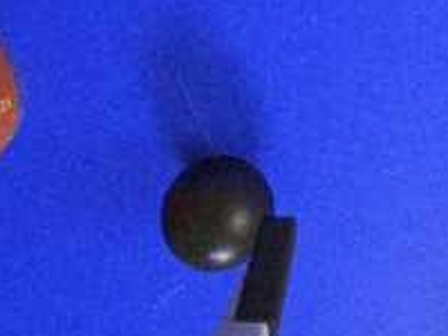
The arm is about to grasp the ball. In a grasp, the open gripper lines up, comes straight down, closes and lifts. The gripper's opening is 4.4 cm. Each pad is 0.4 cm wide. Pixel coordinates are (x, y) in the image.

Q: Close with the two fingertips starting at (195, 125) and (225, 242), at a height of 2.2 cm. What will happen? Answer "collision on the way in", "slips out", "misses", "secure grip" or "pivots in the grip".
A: collision on the way in
